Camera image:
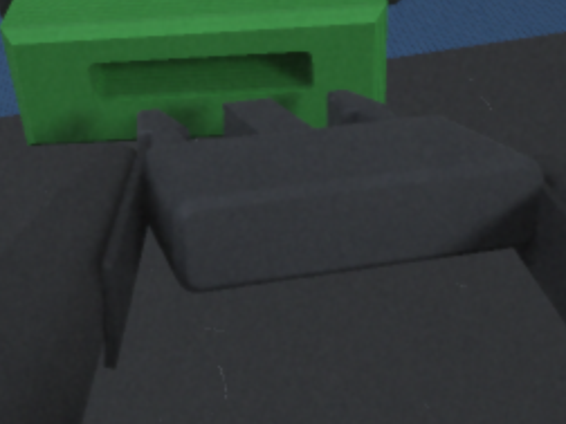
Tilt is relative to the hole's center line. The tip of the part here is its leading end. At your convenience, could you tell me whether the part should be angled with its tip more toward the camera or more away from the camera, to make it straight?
Toward
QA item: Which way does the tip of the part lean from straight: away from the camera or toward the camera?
The tip leans 21.0° away from the camera.
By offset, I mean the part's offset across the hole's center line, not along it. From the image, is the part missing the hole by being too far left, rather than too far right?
No
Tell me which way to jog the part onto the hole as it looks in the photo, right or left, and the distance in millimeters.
Left, 8 millimeters
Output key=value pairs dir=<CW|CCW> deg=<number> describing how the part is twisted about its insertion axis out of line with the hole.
dir=CW deg=4.7
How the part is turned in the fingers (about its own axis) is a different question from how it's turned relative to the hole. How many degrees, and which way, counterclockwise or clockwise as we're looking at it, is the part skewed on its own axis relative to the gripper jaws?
3.0 degrees counterclockwise
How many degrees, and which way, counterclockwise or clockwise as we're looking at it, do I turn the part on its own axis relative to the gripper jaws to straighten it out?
3.0 degrees clockwise
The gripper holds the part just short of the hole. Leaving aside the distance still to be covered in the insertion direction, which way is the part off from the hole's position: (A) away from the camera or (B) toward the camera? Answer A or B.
B
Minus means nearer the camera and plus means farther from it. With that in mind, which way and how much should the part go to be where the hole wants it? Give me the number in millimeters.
+2 mm
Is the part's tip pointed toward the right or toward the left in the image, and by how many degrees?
Toward the left, 16.1°
